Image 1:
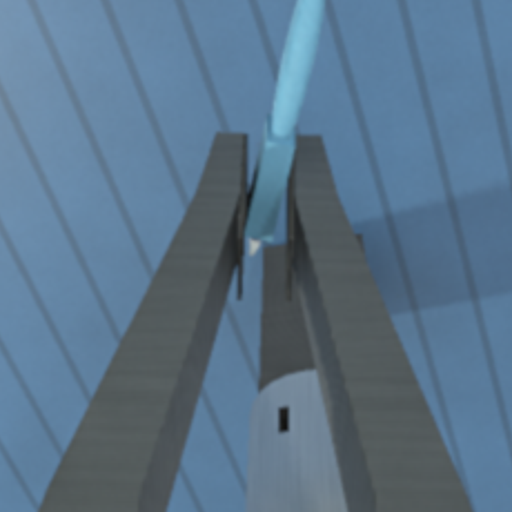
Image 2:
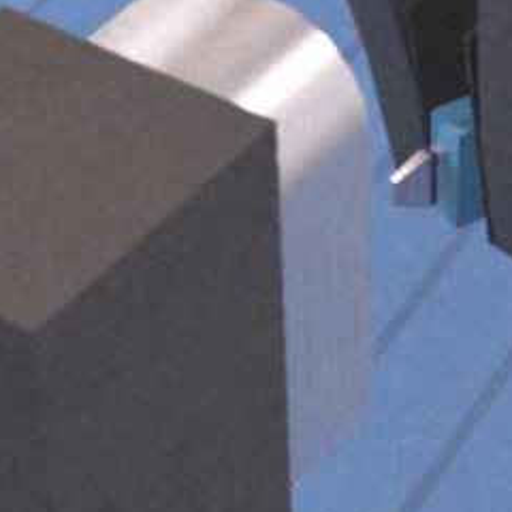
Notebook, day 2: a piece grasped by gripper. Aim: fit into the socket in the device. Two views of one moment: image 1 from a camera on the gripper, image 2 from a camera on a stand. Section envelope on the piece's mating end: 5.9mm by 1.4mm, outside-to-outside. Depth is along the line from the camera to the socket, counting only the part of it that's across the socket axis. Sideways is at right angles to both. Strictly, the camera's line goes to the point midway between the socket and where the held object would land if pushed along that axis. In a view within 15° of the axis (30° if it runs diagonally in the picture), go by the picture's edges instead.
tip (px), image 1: (251, 250)
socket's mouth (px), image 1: (284, 419)
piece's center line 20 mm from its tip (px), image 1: (277, 142)
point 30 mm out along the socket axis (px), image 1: (252, 271)
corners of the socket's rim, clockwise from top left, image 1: (278, 407), (289, 405), (289, 431), (278, 433)
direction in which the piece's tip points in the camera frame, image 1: [-0.21, 0.86, 0.46]
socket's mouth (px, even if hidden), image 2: (209, 287)
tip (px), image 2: (393, 192)
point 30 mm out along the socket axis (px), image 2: (411, 104)
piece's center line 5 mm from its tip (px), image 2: (438, 173)
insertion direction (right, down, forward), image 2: [-0.64, 0.54, -0.55]
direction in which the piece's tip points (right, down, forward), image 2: [-0.88, 0.36, -0.31]
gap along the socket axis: 0.0282 m
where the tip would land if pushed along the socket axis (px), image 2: (207, 365)
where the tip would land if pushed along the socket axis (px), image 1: (279, 383)

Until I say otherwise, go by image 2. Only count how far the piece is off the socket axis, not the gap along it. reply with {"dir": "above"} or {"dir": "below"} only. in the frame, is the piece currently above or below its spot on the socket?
{"dir": "below"}

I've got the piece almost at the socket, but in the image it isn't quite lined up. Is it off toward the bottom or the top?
bottom

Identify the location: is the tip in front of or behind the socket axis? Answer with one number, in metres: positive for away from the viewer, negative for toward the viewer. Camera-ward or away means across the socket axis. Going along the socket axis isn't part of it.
0.0081

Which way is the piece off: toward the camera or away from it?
Away from the camera, 8.1 mm.

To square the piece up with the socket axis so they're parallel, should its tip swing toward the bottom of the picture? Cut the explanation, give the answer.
yes

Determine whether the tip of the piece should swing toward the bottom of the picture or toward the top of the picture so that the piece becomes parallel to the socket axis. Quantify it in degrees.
17.7° down

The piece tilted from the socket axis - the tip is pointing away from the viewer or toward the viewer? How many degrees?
12.9° away
